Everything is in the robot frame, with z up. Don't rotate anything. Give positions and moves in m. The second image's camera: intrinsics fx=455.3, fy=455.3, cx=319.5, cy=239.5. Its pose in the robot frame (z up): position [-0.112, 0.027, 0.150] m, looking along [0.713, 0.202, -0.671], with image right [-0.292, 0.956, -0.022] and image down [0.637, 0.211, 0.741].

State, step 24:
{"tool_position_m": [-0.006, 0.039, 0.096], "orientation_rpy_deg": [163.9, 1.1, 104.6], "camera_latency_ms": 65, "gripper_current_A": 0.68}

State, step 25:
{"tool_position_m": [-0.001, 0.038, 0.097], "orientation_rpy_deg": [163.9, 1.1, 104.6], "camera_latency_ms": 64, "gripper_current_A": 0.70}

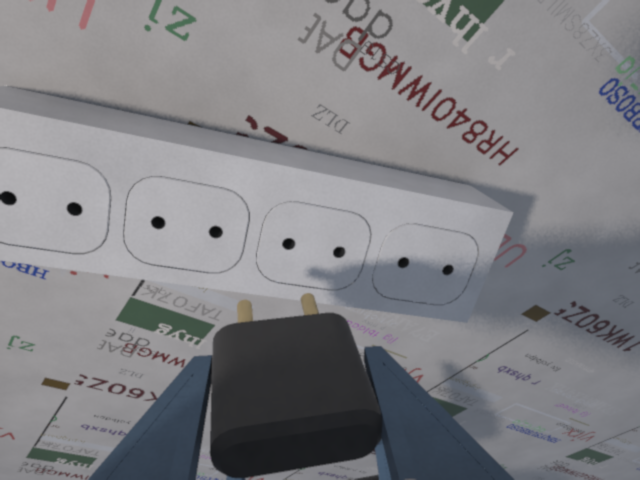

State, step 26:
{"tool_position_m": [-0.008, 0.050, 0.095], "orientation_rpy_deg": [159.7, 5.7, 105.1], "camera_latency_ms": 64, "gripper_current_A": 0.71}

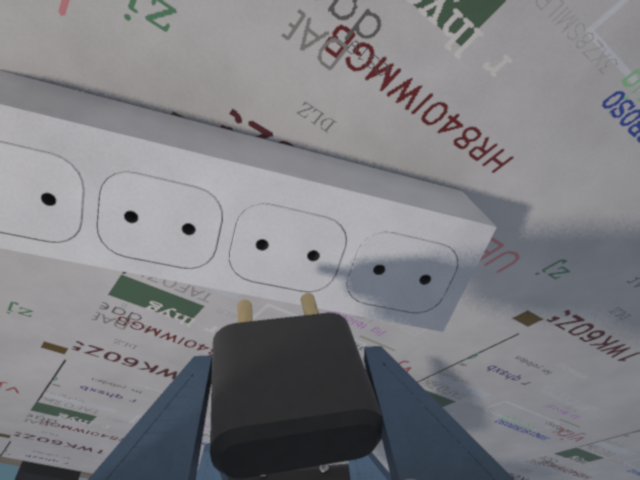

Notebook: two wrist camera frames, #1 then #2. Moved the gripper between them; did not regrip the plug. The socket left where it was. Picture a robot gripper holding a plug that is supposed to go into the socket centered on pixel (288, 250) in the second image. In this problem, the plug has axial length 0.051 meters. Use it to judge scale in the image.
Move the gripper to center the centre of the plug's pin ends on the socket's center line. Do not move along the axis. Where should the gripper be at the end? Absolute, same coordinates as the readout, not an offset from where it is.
[-0.010, 0.054, 0.094]

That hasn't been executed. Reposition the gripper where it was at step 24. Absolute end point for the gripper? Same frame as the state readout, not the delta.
[-0.006, 0.039, 0.096]
